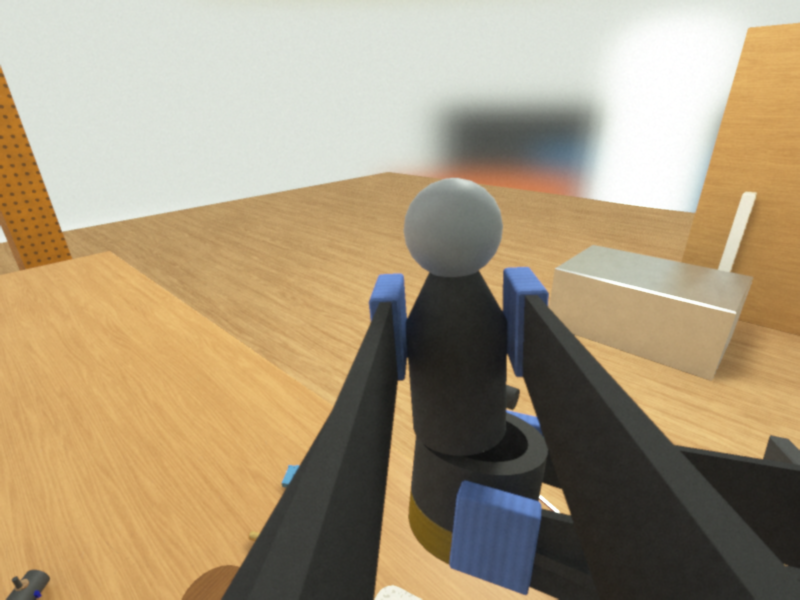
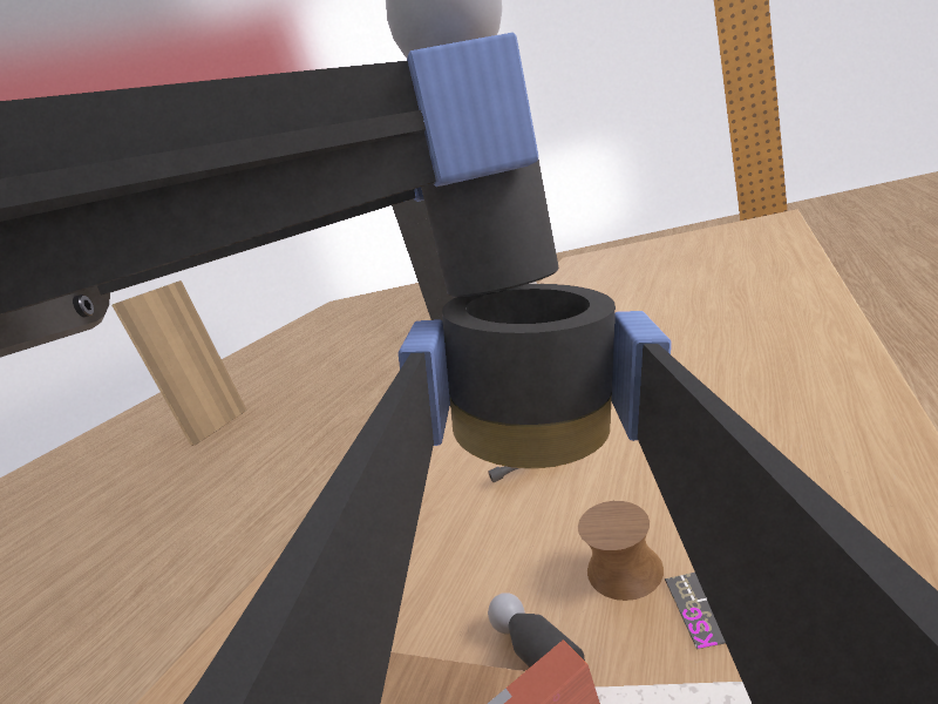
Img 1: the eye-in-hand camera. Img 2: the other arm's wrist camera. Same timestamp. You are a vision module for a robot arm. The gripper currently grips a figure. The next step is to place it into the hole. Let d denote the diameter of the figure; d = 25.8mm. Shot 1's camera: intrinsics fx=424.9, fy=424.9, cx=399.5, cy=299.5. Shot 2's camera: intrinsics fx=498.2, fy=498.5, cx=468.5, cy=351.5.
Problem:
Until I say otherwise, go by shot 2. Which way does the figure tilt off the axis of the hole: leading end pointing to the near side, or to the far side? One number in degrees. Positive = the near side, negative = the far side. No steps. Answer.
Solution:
6

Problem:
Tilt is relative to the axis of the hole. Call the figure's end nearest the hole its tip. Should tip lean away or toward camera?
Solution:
away

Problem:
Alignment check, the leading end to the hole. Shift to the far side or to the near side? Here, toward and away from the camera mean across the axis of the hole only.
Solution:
near side

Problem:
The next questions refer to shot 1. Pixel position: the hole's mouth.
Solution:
(480, 434)

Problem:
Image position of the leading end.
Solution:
(458, 425)

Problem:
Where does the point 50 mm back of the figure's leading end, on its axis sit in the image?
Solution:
(453, 252)

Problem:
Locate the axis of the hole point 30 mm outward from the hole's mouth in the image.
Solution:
(494, 335)

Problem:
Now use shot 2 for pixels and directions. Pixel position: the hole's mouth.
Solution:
(526, 304)

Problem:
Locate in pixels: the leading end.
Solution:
(502, 282)

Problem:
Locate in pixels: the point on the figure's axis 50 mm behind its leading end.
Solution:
(450, 40)

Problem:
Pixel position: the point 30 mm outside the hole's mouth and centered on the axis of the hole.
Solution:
(522, 157)

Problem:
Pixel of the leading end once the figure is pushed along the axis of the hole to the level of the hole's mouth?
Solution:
(503, 298)

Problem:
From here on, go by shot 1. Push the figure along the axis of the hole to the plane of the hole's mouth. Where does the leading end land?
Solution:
(457, 437)

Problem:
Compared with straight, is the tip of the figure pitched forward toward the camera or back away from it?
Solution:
The tip is pitched back away from the camera.
